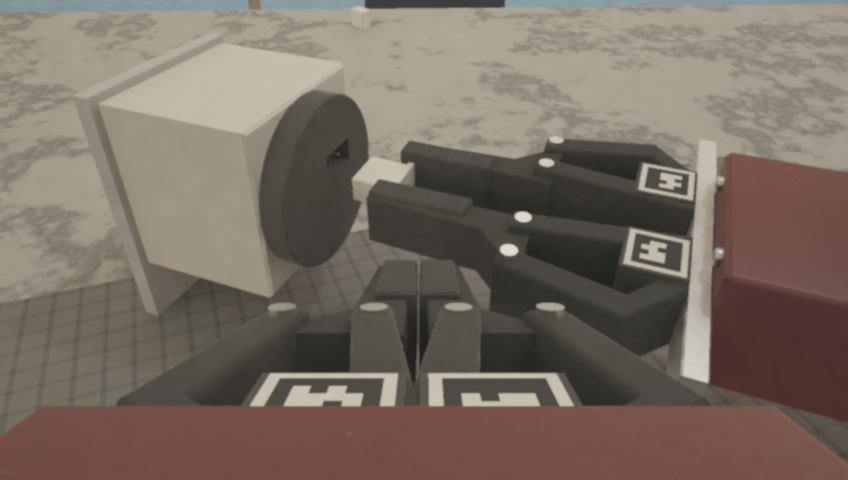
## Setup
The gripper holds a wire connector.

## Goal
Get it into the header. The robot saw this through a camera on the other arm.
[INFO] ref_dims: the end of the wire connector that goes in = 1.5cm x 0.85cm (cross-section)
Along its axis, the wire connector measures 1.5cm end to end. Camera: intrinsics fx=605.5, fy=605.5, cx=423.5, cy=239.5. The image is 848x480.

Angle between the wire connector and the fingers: 2°
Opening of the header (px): (338, 158)
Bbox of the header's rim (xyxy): [326, 137, 349, 181]
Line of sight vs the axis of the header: 64°
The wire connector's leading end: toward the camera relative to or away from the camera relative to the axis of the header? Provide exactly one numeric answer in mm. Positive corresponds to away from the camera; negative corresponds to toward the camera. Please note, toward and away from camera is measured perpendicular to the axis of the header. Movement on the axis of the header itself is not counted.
-5.2
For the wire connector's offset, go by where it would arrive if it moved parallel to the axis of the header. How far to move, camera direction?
5.2 mm away from the camera.
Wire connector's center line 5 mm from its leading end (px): (376, 180)
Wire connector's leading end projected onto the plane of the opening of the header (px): (329, 170)
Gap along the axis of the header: 12.4 mm
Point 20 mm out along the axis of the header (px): (391, 170)
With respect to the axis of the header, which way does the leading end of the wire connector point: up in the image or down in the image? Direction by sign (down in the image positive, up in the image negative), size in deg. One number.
-2
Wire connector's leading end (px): (362, 177)
